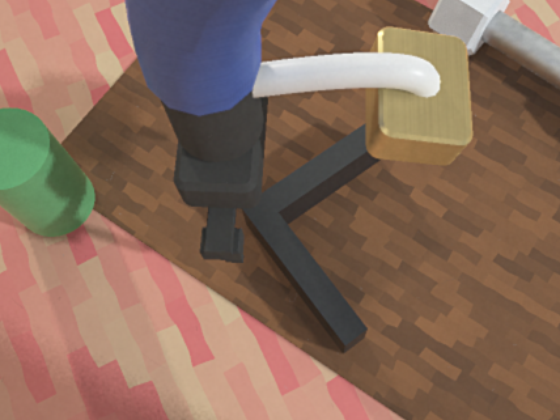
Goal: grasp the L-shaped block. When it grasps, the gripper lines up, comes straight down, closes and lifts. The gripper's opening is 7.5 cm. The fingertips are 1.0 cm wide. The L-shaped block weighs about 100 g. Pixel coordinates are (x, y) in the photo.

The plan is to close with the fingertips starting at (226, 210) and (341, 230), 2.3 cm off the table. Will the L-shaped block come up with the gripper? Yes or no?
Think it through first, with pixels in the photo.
Way in: clear.
The fingers overlap it by 1.1 cm from their tips.
Width at the pads: 2.9 cm
Once gripped, the pads press on it about 20° from head-on.
Weight: about 100 g
Center of mass: (313, 228), 3.1 cm horizontally from the middle of where it's gripped
The pads can hold that.
Answer: Yes
